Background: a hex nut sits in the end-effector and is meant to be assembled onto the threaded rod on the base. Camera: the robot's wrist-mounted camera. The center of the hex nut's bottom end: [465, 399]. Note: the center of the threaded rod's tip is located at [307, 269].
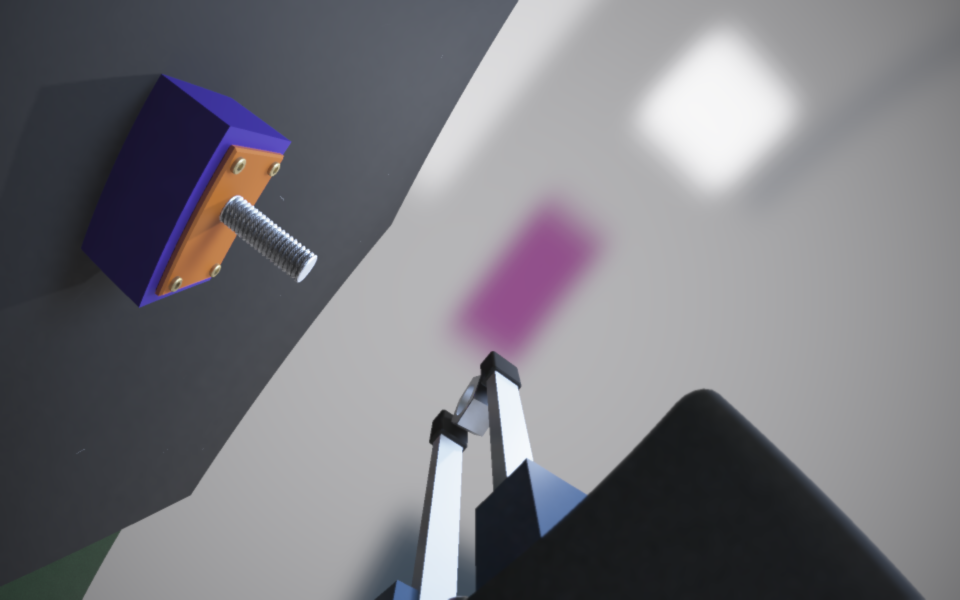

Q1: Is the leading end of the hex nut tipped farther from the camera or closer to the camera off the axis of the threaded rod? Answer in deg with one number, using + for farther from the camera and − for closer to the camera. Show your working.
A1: If it were straight, the hex nut would be seen about 105° from end-on
It's seen about 101° from end-on
Its tail end leans 105 - 101 = 4° closer to the camera, so its leading end points farther from the camera
So: 4
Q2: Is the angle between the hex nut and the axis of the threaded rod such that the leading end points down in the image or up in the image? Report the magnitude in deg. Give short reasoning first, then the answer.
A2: Leading end at [465, 399]
10 mm back along its center line: [489, 411]
If it were straight, that would be at [487, 414]
The difference has a component of 3.2 px up in the image
At about 2.77 px/mm, that's 3.2 / 2.77 = 1.2 mm
Its tail end leans asin(1.2 / 10) = 7° that way, so its leading end points down in the image
So: down, 7°
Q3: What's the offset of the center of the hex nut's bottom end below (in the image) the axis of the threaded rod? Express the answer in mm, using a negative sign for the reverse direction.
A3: 4.1
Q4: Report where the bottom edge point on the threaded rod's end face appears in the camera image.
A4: [297, 282]
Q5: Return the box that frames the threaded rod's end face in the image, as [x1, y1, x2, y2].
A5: [297, 256, 317, 282]
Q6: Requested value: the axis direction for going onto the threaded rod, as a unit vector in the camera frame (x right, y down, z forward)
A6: [-0.79, -0.59, -0.14]
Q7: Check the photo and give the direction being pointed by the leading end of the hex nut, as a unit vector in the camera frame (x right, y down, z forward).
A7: [-0.87, -0.49, -0.10]
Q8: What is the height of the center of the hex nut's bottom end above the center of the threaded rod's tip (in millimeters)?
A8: 71.7 mm
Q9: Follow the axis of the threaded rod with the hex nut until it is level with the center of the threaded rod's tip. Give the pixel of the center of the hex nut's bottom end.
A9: [299, 278]
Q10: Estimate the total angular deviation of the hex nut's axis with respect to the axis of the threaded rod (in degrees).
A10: 8°
